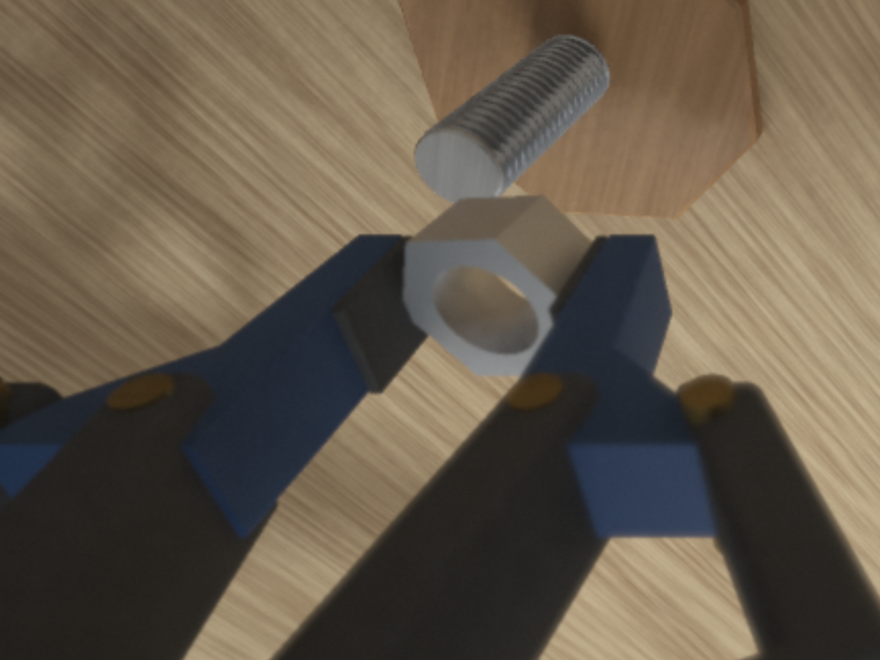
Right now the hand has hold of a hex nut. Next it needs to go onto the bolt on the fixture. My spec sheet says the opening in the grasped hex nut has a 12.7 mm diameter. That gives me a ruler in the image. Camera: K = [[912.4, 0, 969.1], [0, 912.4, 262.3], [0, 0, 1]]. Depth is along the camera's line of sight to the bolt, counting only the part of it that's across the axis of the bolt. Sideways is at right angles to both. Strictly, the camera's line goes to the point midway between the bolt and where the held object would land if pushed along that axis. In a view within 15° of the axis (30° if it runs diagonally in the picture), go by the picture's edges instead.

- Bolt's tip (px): x=456, y=170
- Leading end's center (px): x=533, y=263
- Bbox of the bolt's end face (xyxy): [412, 130, 500, 208]
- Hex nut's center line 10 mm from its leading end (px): x=486, y=310
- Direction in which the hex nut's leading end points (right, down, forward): [0.15, -0.55, 0.82]
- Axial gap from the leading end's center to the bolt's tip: 11.8 mm
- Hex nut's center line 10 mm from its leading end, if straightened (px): x=493, y=310
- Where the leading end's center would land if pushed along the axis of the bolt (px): x=574, y=215
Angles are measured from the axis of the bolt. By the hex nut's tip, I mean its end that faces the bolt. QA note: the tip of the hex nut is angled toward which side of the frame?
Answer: Right
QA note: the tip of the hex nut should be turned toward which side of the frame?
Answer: Left
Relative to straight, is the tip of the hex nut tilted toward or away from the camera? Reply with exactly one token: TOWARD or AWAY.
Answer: TOWARD
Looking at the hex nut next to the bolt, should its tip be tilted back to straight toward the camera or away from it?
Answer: Its tip should be tilted back away from the camera.
